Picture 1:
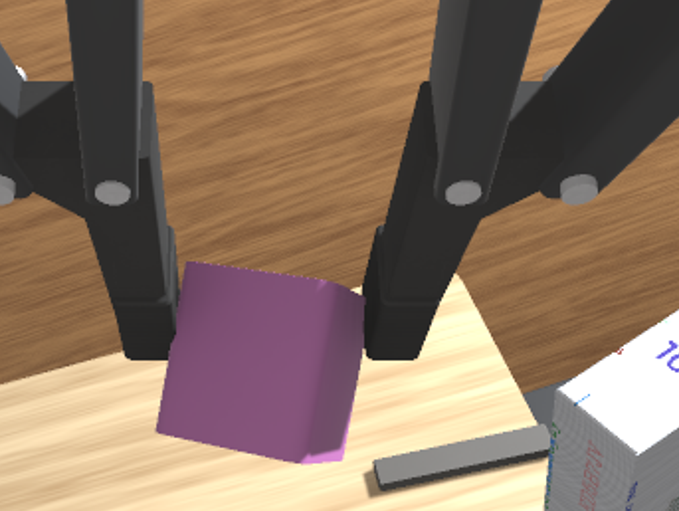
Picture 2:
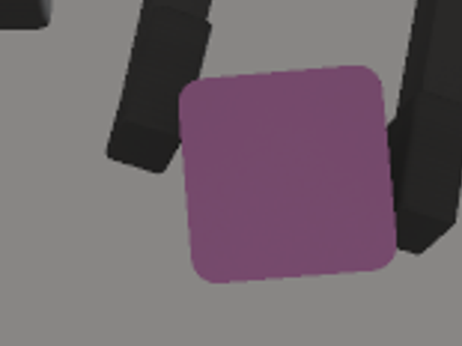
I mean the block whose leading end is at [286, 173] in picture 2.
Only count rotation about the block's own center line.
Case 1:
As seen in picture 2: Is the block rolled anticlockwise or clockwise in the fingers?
anticlockwise
